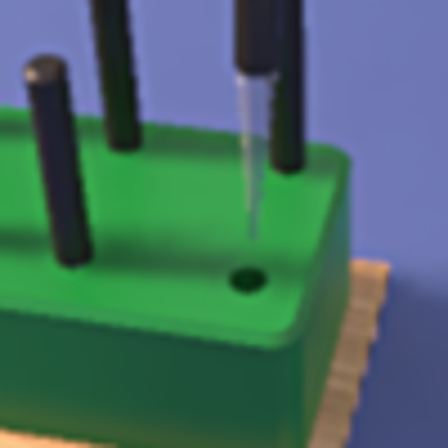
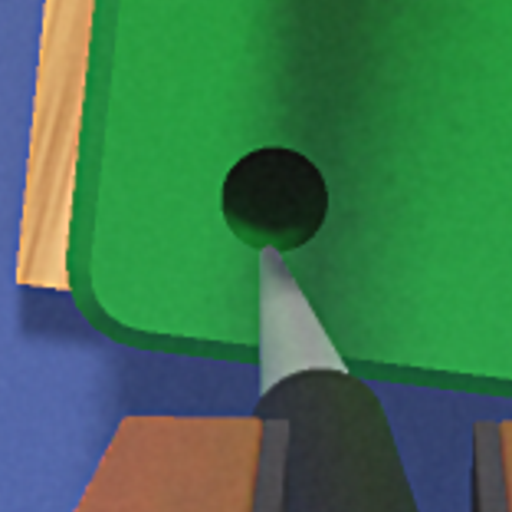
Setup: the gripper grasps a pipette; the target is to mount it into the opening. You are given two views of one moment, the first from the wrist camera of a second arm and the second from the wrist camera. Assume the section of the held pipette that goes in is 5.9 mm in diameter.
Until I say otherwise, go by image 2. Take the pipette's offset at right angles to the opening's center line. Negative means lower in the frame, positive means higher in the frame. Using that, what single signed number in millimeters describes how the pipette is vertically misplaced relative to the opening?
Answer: -1.2 mm
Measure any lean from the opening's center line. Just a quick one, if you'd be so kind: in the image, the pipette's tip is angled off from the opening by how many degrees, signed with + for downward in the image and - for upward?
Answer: -2°
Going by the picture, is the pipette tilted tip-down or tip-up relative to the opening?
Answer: tip-up
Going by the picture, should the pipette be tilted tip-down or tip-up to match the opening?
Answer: tip-down
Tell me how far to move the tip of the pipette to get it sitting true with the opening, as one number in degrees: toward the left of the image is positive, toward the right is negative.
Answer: -6°
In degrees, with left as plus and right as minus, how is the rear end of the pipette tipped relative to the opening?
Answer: -6°
